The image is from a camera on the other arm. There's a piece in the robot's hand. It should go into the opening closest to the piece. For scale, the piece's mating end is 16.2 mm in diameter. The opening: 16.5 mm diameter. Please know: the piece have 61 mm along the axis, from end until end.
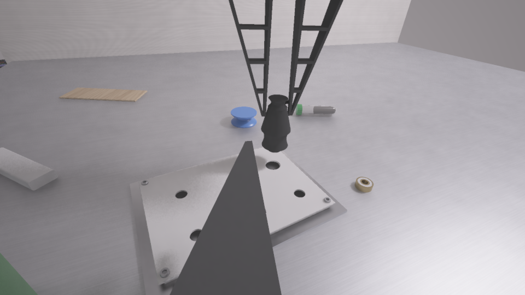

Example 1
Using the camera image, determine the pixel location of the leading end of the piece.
(274, 148)
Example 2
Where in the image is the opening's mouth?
(272, 164)
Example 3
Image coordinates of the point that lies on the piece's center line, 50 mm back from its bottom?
(277, 108)
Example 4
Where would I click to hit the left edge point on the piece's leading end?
(267, 148)
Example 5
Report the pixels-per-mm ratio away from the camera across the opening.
0.5
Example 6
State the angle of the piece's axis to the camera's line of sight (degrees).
56°
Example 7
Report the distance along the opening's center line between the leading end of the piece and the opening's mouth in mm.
17 mm
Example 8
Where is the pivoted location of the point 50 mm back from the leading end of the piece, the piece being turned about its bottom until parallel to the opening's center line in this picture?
(277, 108)
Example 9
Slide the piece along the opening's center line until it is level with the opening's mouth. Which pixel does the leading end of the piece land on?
(273, 160)
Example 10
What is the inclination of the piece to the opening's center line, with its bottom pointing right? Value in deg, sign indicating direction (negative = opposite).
0
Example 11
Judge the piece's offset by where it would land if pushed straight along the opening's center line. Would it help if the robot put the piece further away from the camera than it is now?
No
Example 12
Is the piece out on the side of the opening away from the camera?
Yes
